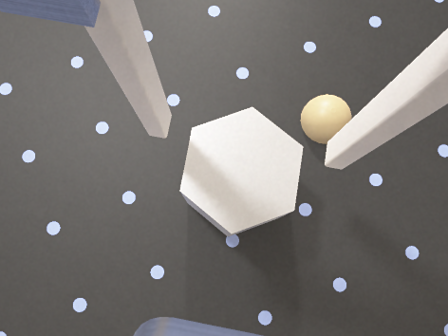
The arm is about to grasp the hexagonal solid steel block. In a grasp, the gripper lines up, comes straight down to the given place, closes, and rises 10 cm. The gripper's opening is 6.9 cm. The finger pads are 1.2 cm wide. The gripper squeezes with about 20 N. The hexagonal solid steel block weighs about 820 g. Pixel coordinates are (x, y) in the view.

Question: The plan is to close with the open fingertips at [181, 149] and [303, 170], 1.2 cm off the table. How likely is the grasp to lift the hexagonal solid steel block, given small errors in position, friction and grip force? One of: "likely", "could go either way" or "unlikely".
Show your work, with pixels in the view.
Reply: Way in: clear.
The fingers overlap it by 3.1 cm from their tips.
Width at the pads: 5.2 cm
Once gripped, the pads press on it head-on.
Weight: about 820 g
Center of mass: [239, 178], 1.3 cm horizontally from the middle of where it's gripped
The pads can hold that.
Answer: likely
